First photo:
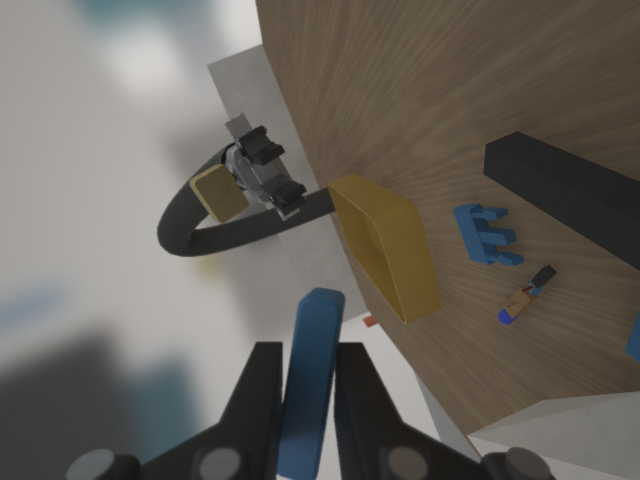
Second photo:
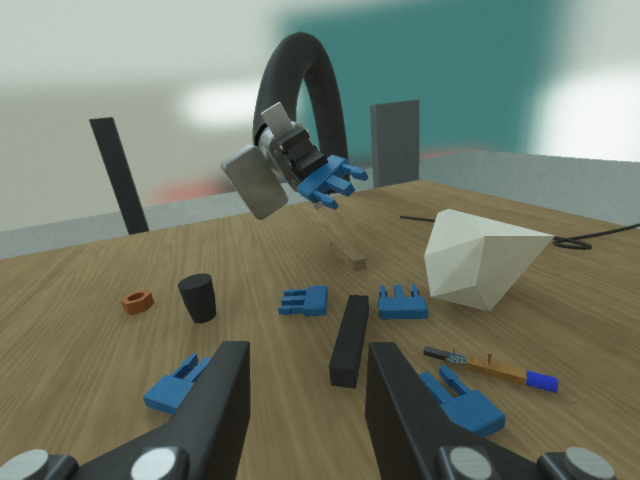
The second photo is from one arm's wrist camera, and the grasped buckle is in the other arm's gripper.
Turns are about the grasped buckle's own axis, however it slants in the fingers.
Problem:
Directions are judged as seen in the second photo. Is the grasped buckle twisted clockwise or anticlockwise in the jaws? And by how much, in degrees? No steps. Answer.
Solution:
Anticlockwise, 8 degrees
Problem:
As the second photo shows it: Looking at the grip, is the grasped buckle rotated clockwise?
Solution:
No
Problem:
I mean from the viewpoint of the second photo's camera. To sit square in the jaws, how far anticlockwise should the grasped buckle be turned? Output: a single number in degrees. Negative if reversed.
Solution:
-8
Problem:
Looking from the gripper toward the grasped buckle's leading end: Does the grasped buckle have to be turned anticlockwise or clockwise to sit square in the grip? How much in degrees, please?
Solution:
Anticlockwise, 8 degrees
